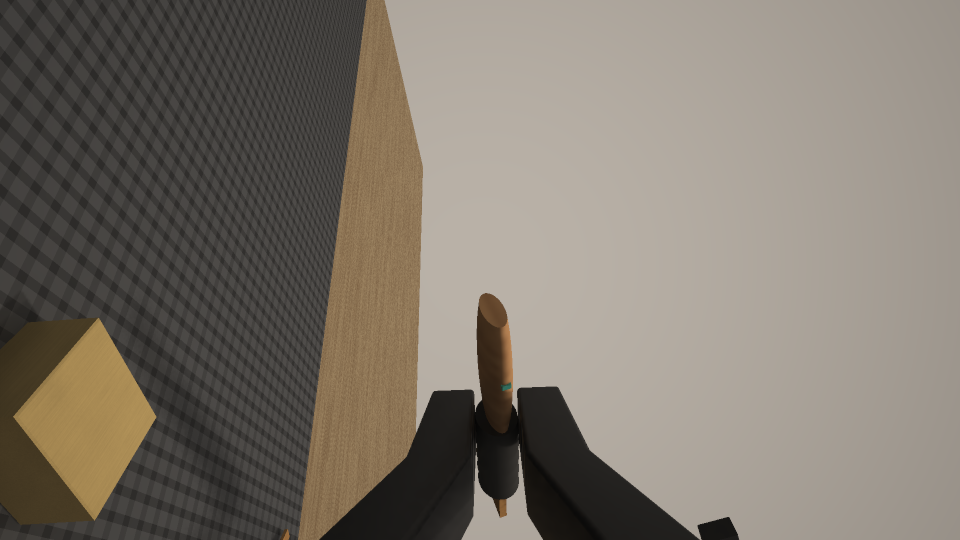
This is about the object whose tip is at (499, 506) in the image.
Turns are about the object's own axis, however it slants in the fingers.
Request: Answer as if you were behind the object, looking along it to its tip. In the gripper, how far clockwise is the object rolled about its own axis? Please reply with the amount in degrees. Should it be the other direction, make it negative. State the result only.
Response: -18
